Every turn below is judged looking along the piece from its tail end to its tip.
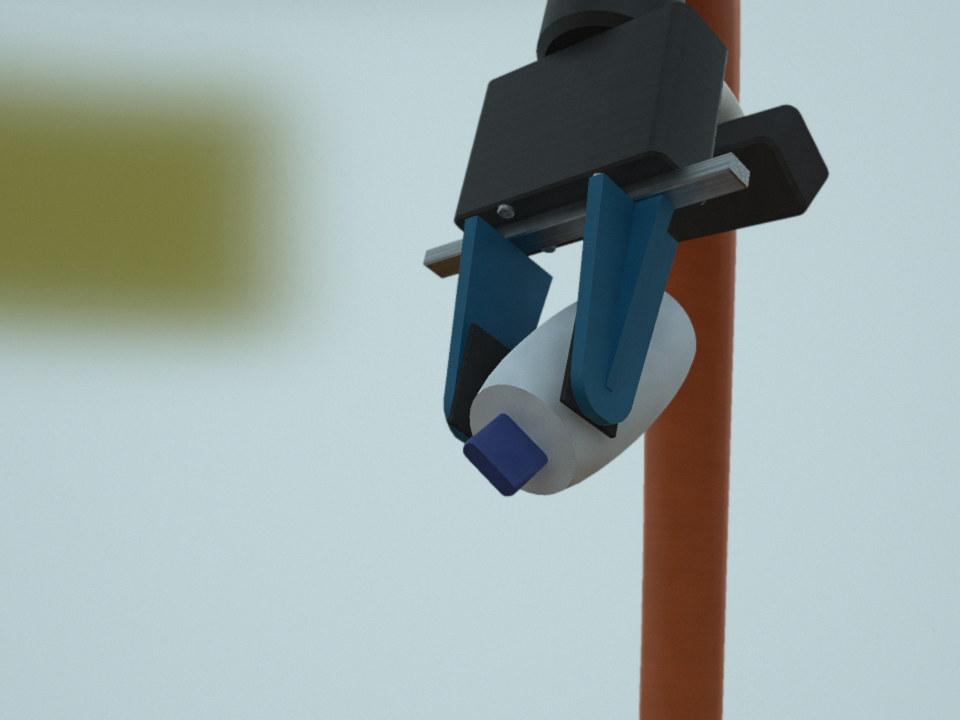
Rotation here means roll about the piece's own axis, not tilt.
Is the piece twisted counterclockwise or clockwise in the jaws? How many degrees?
clockwise, 28°
